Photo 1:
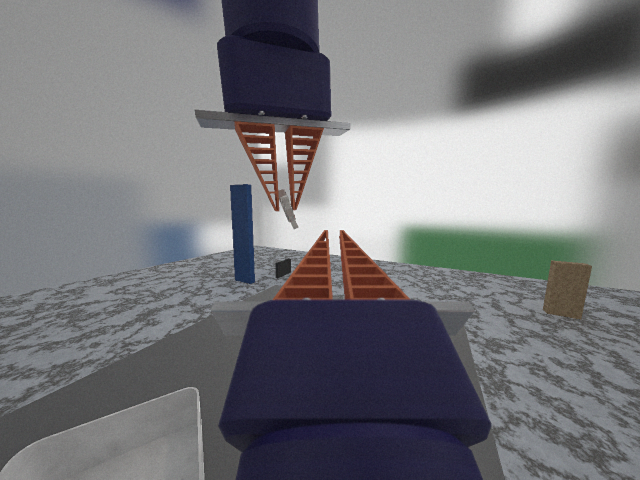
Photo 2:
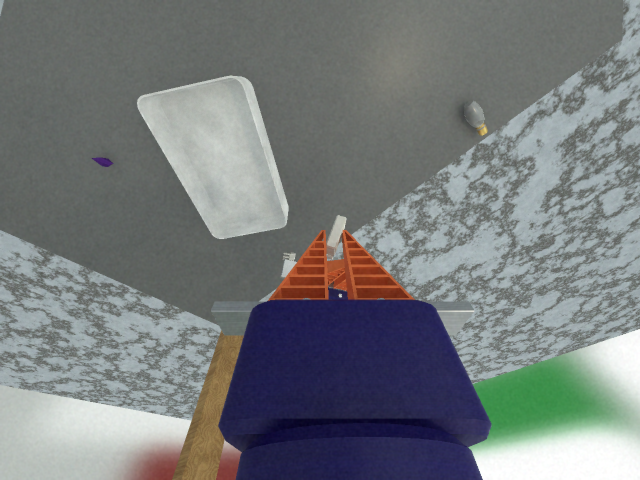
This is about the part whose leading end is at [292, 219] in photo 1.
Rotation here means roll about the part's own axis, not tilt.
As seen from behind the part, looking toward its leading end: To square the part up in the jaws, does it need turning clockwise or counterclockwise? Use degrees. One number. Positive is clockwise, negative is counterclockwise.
-20.1

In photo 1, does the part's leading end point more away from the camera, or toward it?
Toward

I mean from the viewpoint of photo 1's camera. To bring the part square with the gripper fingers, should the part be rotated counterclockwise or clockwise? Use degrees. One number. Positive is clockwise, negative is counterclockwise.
+20.1

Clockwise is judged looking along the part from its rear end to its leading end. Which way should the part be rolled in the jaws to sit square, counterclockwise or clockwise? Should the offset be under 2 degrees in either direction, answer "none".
Counterclockwise

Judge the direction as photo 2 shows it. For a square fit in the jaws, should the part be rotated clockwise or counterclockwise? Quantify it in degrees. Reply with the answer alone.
20.1 degrees counterclockwise
